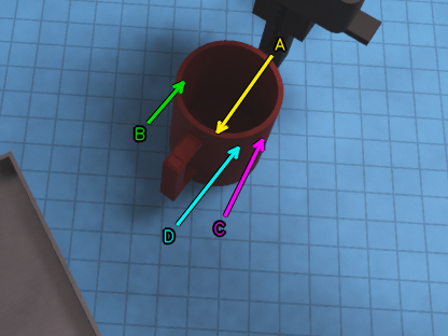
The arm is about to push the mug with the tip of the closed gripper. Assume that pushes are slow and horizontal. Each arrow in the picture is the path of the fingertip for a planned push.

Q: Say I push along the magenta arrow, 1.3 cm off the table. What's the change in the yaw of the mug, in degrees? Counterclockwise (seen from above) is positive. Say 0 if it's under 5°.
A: 49
